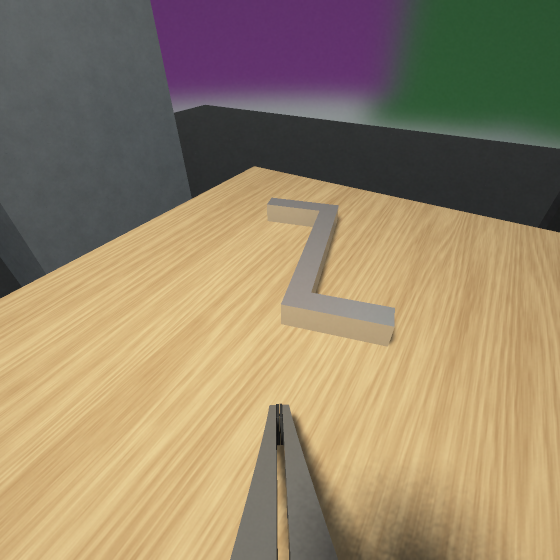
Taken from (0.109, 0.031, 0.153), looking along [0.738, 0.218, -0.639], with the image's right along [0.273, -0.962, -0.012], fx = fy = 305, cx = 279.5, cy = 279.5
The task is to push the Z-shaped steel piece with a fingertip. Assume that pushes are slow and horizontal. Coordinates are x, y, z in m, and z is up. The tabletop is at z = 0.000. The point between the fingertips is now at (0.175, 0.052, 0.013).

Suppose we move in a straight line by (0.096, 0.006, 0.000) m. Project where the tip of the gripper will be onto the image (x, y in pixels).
(308, 285)

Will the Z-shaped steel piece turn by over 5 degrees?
No
